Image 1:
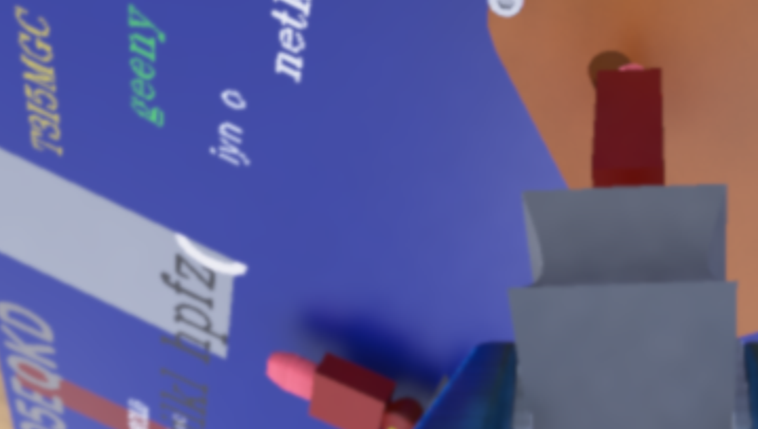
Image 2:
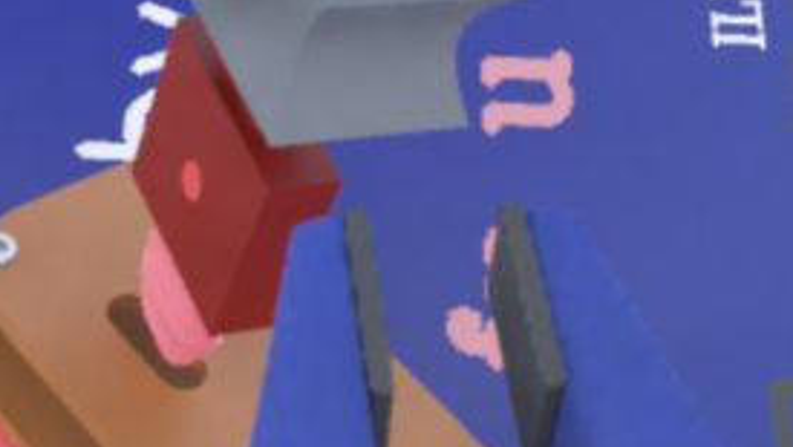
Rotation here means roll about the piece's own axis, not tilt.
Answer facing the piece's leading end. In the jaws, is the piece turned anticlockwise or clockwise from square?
clockwise
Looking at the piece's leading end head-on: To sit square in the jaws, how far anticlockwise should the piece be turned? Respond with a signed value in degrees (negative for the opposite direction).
3
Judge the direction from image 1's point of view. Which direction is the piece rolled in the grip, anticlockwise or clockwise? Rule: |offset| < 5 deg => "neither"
neither
